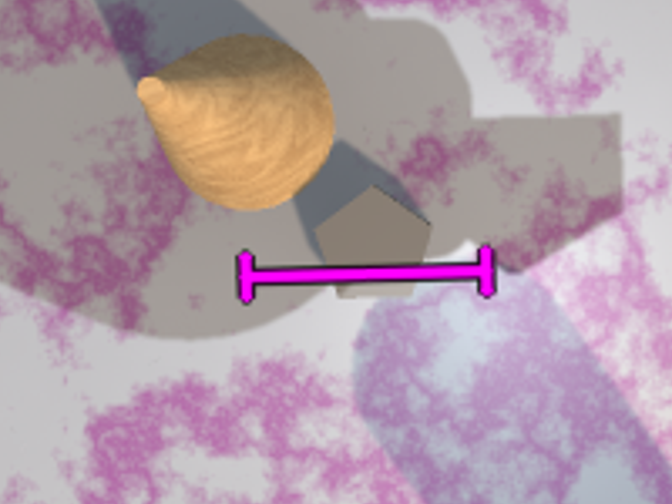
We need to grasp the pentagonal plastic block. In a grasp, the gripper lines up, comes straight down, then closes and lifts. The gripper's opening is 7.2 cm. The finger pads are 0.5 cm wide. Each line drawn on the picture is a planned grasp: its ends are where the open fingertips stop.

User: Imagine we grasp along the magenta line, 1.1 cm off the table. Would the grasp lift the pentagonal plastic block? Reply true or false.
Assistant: true
